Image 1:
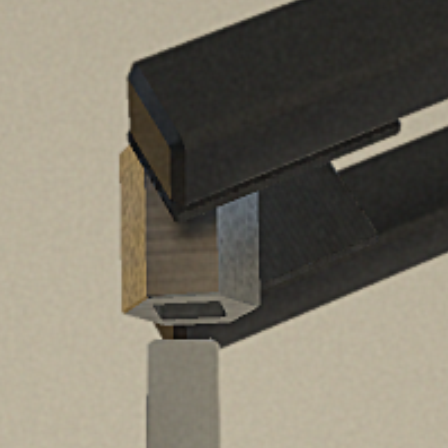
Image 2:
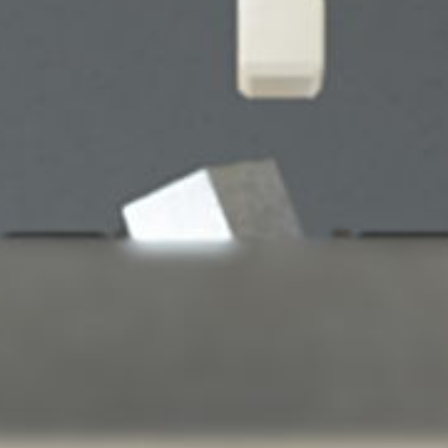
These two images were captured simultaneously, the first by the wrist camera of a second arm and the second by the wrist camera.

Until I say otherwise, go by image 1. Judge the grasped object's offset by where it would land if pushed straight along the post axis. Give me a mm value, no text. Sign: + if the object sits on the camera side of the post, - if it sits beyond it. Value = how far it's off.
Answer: -10
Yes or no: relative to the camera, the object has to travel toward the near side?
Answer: Yes
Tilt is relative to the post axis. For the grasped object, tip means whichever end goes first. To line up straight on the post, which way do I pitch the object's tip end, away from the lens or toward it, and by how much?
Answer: Toward the lens, 20.2°
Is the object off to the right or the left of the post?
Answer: It's off to the right.
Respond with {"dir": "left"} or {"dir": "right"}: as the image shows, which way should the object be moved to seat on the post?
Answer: {"dir": "left"}
